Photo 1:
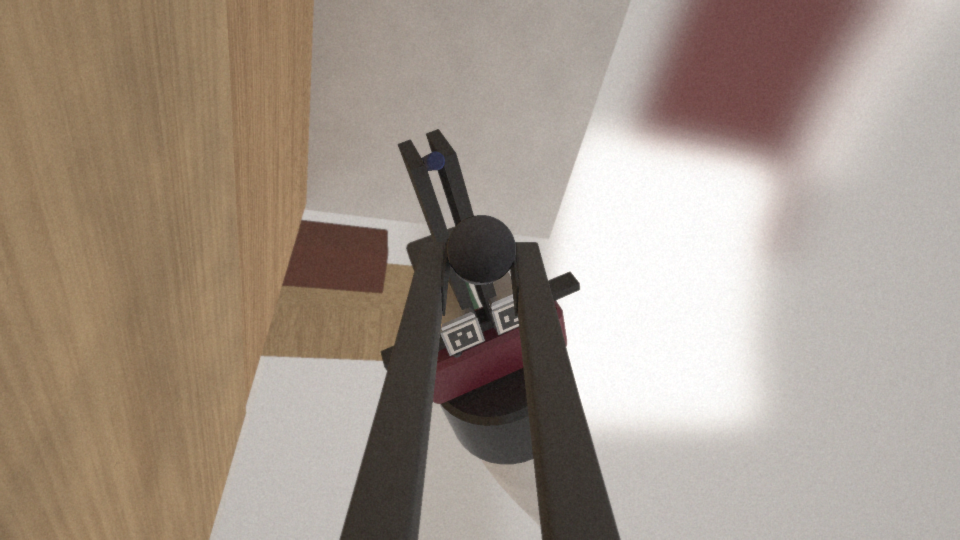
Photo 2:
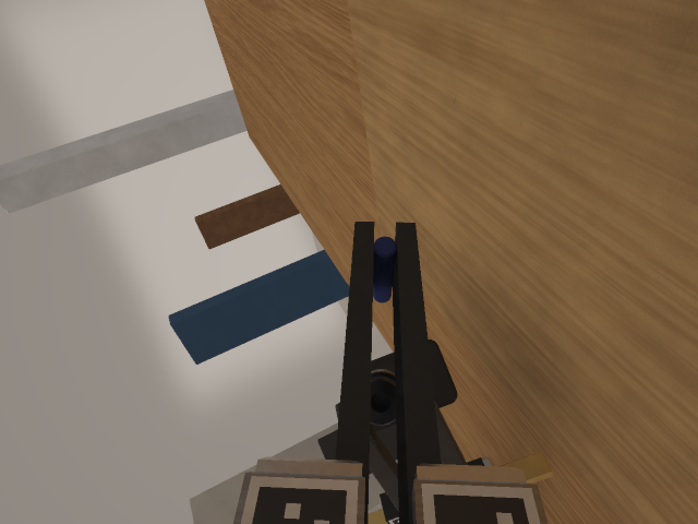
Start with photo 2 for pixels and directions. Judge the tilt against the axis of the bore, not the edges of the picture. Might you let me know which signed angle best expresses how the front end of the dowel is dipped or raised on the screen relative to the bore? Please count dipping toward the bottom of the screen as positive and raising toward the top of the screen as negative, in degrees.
+16°
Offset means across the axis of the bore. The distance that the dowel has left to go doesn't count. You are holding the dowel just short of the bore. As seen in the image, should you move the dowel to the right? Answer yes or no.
No
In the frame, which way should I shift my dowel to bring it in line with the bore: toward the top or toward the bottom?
bottom
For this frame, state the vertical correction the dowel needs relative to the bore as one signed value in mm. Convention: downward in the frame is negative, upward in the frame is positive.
-33.3 mm
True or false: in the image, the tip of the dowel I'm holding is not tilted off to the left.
False
